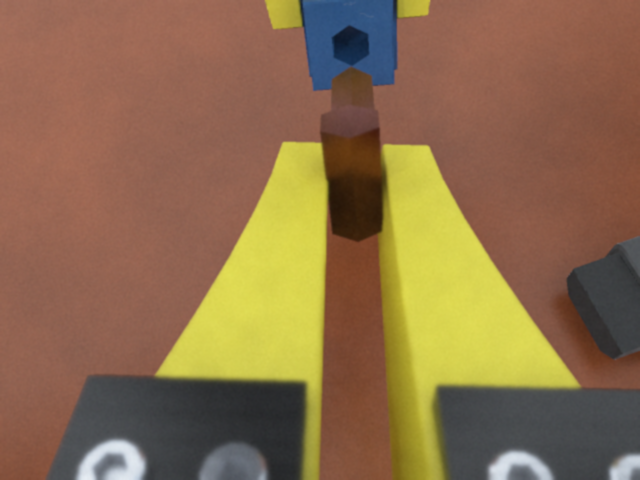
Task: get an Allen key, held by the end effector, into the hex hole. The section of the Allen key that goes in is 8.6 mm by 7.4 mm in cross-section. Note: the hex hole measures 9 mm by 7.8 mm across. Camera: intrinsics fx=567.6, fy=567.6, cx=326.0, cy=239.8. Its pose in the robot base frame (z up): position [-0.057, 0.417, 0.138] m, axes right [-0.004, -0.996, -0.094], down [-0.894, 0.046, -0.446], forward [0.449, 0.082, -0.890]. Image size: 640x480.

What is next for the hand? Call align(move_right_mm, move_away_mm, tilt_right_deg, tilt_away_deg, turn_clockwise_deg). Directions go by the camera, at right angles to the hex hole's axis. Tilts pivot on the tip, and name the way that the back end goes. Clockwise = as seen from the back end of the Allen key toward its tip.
align(-0.1, 0.0, 0, 0, 0)

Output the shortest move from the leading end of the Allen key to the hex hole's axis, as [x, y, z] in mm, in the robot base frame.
[0.0, 0.1, 0.0]

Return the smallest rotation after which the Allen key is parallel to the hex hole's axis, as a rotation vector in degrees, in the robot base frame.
[0, 0, 0]
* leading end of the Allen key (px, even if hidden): [352, 86]
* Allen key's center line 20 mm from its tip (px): [354, 141]
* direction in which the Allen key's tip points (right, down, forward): [0.02, -0.65, 0.76]
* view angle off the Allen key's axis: 26°
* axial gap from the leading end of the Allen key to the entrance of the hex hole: 20 mm
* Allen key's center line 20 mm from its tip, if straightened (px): [354, 141]
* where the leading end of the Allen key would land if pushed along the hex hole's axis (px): [351, 45]
